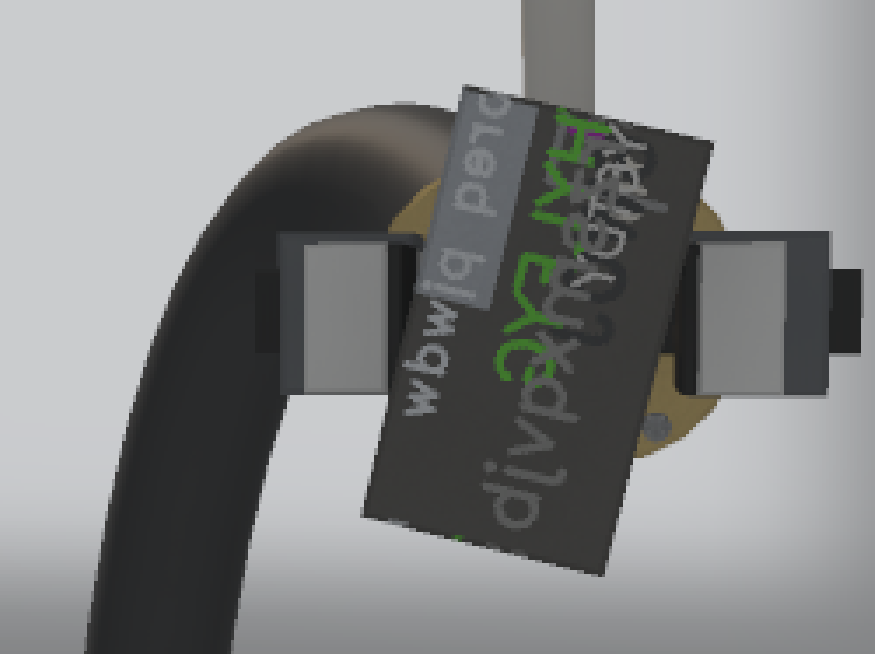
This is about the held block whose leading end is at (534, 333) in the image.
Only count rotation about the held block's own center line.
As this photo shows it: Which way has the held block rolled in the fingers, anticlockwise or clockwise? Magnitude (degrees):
13° clockwise
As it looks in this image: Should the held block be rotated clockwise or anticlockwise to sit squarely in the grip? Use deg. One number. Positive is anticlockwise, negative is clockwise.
13
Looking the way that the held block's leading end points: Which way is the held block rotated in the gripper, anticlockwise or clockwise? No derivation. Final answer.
anticlockwise
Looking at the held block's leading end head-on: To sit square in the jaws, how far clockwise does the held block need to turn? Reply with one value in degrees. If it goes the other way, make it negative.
-13
